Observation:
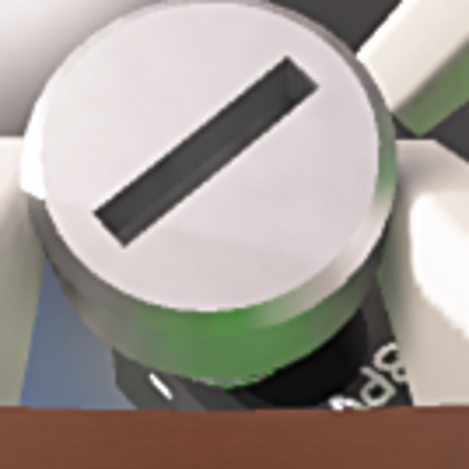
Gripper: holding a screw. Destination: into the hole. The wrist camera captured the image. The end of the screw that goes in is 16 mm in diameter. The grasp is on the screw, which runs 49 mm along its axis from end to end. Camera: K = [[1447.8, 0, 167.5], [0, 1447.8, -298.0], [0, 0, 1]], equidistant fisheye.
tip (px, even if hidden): (228, 321)
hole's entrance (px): (297, 333)
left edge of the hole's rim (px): (224, 319)
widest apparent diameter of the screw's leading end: 132 px
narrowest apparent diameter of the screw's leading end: 122 px
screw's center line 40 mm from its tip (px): (213, 191)
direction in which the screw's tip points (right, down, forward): [0.07, 0.65, 0.75]
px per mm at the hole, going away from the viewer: 8.5
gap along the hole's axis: 0.7 mm
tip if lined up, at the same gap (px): (297, 332)
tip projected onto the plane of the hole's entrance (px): (228, 323)
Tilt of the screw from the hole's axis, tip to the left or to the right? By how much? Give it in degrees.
right, 4 deg
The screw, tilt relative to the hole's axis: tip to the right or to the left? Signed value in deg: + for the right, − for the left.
4
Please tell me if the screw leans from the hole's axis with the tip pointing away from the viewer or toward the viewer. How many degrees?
away, 1 deg
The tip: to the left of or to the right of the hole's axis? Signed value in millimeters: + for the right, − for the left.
-7.6
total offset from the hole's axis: 7.6 mm
